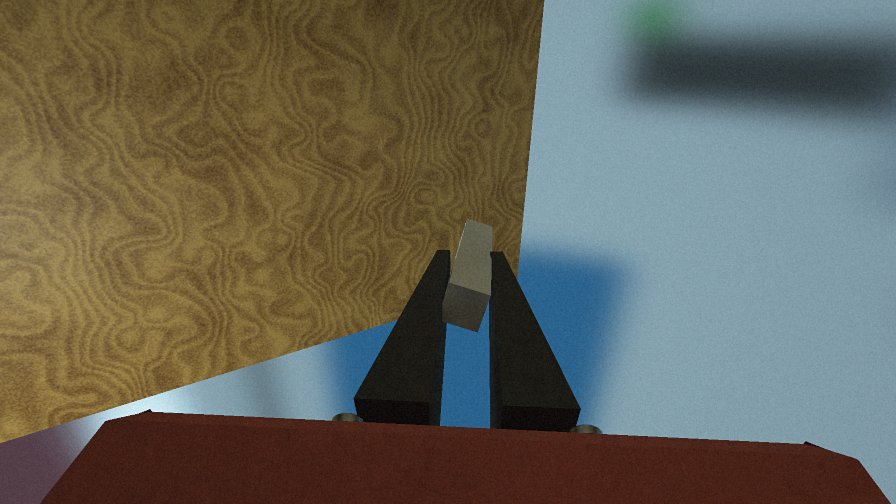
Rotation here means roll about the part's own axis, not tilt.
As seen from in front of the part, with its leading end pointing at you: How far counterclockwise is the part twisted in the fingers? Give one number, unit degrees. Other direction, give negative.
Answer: 15.7
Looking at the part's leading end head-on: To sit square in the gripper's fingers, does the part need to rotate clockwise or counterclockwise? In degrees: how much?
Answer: 15.7° clockwise
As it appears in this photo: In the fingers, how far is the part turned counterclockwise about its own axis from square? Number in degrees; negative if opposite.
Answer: -15.7
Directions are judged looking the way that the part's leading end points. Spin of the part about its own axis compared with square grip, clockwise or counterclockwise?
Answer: clockwise
